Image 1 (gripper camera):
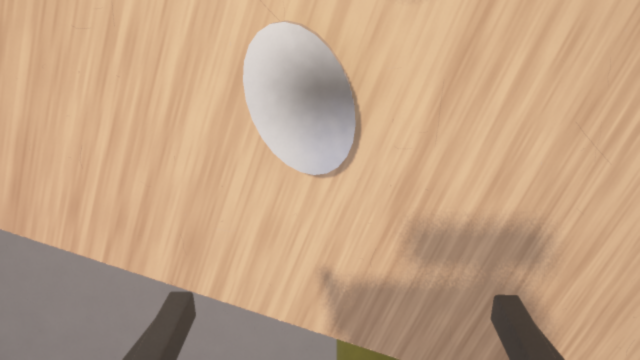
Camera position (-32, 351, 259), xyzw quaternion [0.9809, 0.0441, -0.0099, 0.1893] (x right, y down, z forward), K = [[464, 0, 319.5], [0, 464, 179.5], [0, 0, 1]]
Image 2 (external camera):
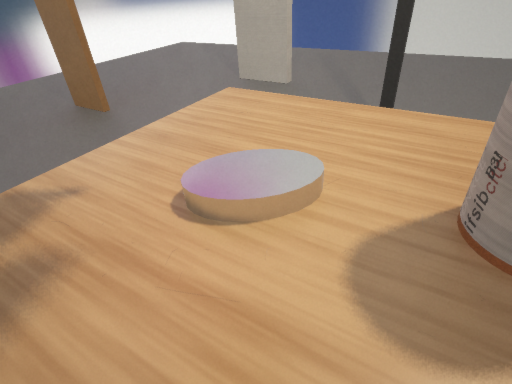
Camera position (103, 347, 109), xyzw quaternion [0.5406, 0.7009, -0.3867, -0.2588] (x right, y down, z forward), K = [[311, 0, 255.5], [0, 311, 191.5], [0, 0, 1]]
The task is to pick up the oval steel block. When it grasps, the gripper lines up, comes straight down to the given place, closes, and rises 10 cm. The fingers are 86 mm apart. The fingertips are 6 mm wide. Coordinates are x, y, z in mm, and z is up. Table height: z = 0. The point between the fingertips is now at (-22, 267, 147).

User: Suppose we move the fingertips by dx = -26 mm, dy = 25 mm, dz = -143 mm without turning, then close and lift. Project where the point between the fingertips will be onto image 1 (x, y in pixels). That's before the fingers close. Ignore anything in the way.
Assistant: (297, 104)

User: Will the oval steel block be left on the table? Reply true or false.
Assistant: false
